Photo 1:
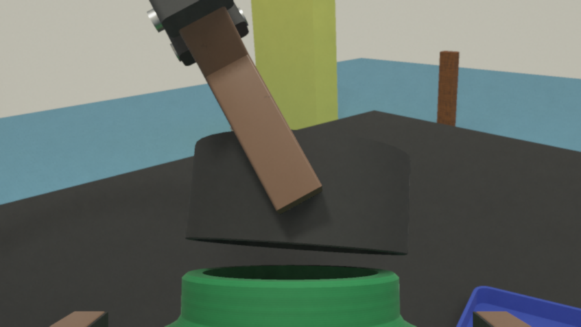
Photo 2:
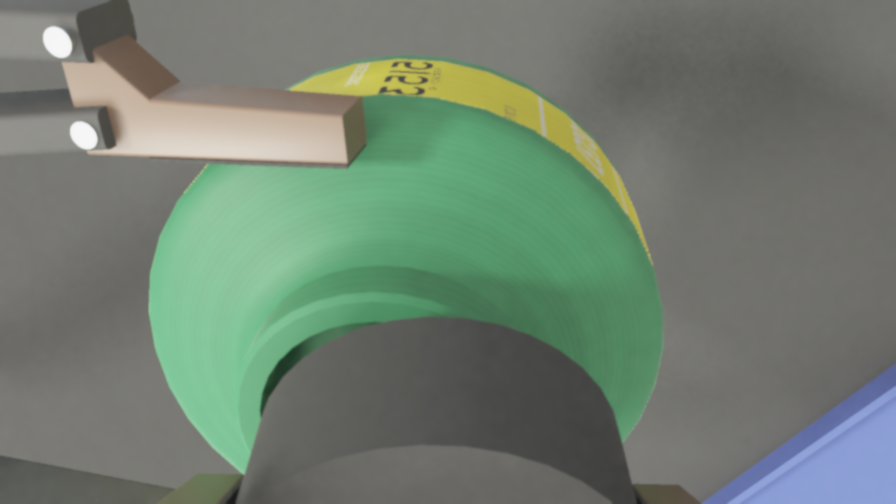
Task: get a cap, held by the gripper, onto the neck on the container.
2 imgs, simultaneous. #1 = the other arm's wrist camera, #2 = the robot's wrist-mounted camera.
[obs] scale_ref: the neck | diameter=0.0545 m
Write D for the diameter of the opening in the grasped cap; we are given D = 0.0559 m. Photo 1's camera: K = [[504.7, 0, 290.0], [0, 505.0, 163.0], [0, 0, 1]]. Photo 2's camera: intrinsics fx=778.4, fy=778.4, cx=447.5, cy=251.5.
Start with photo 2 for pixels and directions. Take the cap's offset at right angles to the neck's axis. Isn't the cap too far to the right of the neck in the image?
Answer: Yes
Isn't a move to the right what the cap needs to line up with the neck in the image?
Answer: No
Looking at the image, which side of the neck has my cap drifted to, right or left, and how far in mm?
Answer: Right, 10 mm
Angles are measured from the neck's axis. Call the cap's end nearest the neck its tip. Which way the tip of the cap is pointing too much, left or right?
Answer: It points too much to the left.
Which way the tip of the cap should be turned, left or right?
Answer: It should be turned to the right.
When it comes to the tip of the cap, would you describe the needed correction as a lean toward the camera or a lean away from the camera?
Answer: Away
